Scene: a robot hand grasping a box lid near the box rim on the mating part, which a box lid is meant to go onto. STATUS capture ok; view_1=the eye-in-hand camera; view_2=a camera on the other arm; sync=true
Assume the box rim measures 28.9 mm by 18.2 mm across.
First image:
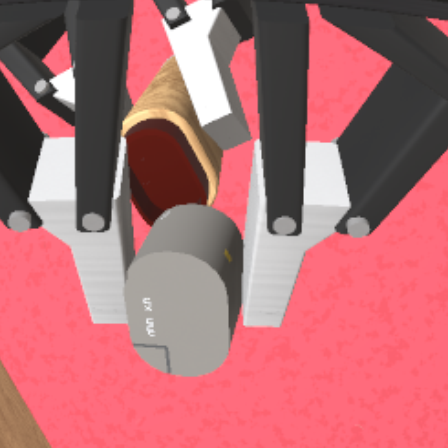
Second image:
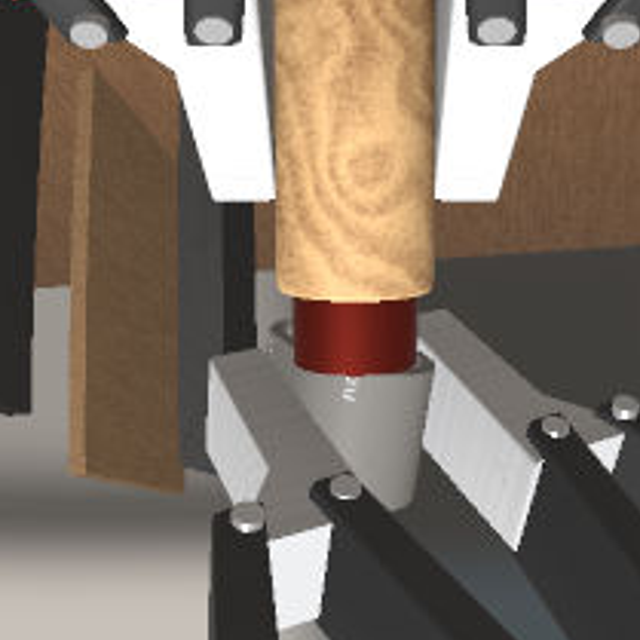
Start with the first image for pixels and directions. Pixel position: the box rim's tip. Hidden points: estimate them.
(160, 182)

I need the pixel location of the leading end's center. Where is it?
(198, 264)

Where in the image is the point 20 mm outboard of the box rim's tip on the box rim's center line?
(149, 212)

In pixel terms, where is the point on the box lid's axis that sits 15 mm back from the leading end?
(185, 295)

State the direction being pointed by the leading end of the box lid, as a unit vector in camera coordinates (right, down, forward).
[0.22, -0.64, 0.74]

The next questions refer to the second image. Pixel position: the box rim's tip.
(355, 350)

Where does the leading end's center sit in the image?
(351, 343)

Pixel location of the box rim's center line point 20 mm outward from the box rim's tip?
(355, 473)

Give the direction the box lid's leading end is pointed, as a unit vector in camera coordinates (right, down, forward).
[0.15, -0.97, -0.20]

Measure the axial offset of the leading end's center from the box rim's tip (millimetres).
4.6

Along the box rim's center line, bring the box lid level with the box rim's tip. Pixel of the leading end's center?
(351, 318)

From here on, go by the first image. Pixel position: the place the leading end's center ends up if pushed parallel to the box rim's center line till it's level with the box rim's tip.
(199, 256)

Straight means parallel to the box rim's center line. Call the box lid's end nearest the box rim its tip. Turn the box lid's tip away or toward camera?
away

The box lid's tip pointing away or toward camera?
toward

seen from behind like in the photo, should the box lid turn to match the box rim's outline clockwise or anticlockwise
anticlockwise

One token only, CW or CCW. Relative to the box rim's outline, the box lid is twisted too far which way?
CW

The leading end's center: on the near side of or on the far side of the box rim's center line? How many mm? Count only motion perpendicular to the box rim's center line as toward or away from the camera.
18.0 mm to the far side

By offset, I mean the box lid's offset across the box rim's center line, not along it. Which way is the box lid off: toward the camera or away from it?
Away from the camera, 18.0 mm.

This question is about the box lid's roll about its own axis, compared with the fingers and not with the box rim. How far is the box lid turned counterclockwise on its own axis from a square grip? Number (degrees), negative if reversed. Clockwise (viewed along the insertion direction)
+5

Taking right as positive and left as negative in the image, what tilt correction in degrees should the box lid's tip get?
-7°

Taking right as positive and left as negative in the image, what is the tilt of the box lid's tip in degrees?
7°

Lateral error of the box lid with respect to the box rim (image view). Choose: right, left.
Right

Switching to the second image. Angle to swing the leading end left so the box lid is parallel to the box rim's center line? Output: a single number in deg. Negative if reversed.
+8
